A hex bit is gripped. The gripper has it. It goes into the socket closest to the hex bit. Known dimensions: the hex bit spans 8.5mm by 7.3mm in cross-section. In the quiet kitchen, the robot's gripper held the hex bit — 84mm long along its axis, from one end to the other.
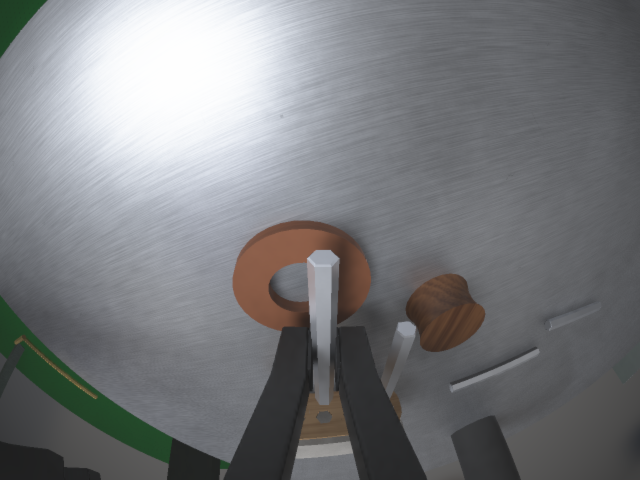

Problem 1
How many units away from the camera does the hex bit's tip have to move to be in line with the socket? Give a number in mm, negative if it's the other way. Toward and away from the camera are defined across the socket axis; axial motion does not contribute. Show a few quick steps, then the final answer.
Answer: Tip at (324, 398), socket at (324, 416)
Gap along the axis ≈ 23.6 mm
Pushed straight in, it lands at (324, 415)
Its miss has a component of 1.0 px farther from the camera
Scale that way ≈ 1.62 px/mm
Offset = 1.0 / 1.62 = 0.6 mm
=> -0.6

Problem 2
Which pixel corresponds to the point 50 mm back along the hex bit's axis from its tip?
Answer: (323, 337)

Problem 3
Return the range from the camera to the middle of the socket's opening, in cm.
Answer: 16.1 cm

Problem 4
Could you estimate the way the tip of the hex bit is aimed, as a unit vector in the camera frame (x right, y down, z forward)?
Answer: [0.00, 0.84, 0.54]

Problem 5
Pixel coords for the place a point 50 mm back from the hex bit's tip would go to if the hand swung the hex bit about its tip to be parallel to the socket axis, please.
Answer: (323, 337)

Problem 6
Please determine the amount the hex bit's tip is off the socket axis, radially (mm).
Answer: 0.6 mm
